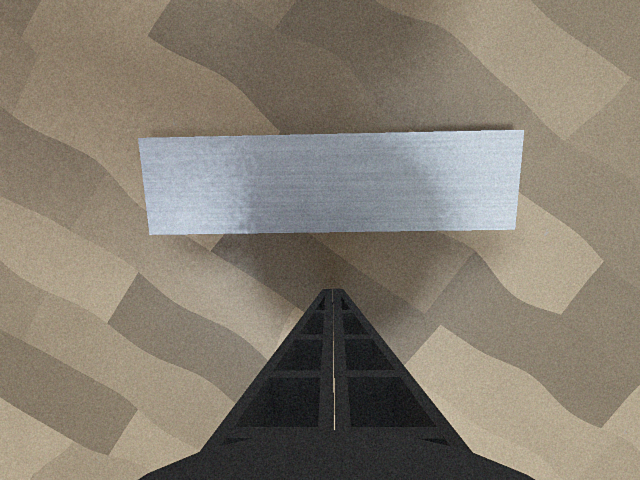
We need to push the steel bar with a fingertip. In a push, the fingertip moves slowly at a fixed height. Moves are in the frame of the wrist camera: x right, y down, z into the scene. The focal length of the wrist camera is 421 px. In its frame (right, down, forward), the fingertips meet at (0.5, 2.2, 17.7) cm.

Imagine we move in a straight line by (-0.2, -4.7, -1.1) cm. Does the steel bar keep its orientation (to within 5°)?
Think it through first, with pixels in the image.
The push goes from (332, 293) to (328, 178).
In the image, it goes mostly up.
The center of mass is at (329, 182).
The push's line passes through the center of mass.
Pushing up, through the center of mass, slides it with almost no turn.
Answer: Yes.

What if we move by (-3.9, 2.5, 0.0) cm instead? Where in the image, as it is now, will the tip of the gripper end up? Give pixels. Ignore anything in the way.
(239, 352)
